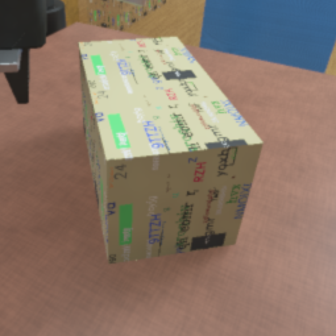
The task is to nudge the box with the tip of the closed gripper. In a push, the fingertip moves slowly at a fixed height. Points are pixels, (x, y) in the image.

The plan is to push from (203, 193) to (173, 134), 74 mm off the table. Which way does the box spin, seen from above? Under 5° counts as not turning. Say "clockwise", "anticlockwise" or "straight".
straight

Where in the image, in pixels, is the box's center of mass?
(148, 132)
